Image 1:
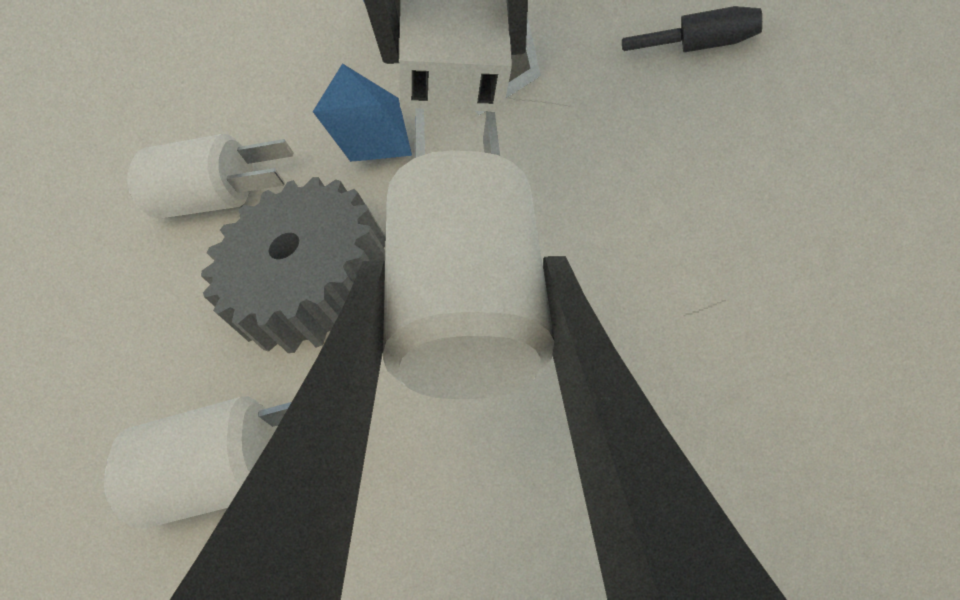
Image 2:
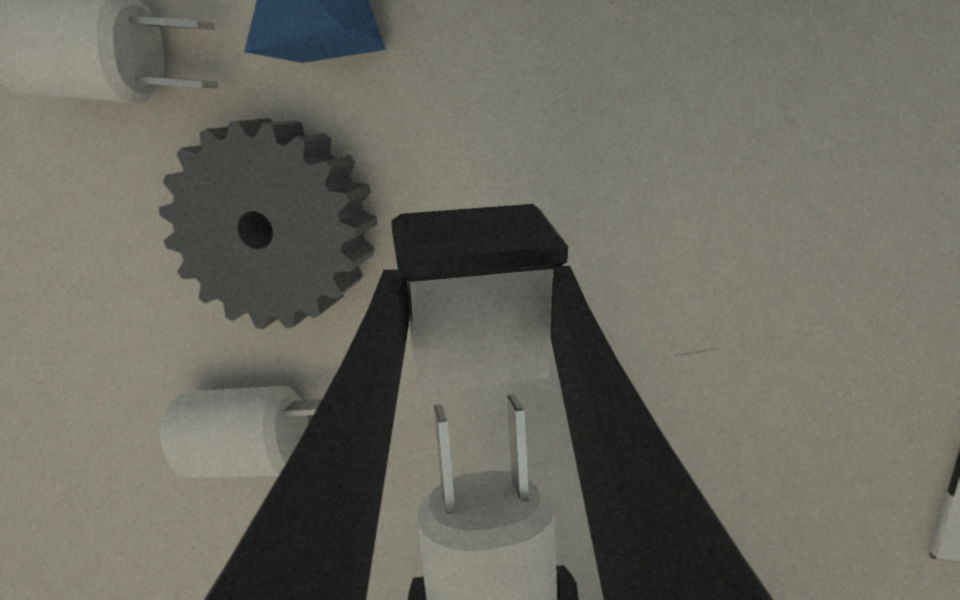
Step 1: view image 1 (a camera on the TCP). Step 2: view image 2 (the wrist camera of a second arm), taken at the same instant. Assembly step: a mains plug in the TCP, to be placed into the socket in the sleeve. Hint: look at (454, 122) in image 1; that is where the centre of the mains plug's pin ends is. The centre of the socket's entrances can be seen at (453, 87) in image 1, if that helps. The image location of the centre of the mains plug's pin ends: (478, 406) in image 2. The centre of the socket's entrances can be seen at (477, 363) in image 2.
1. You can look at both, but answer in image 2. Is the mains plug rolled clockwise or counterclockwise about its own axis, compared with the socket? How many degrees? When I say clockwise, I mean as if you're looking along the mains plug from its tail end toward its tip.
1° clockwise
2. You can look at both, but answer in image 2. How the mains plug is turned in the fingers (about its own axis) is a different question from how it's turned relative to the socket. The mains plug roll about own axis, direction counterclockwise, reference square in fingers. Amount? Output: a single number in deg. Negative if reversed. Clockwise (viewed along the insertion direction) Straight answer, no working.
-6
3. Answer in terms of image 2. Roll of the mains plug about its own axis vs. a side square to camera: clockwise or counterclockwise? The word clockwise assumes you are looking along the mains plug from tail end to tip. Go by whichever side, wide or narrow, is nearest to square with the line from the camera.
Clockwise
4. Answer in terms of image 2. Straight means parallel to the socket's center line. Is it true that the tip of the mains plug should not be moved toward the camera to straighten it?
No
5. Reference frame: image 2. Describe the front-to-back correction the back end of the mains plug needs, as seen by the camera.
Leaning away from the camera
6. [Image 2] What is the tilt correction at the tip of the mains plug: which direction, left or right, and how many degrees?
Right, 3°
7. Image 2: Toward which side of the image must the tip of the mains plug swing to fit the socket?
Right
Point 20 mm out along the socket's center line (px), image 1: (455, 176)
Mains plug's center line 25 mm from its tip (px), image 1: (460, 224)
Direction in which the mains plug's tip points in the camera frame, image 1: [-0.07, -0.81, 0.58]
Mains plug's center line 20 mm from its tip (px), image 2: (485, 510)
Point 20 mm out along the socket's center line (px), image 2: (479, 460)
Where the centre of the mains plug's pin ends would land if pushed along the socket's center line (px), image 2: (477, 364)
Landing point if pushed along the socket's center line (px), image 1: (453, 87)
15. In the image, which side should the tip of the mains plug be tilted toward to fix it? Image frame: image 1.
Right
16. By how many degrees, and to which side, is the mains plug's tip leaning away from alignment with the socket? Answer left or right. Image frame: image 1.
2 degrees, left
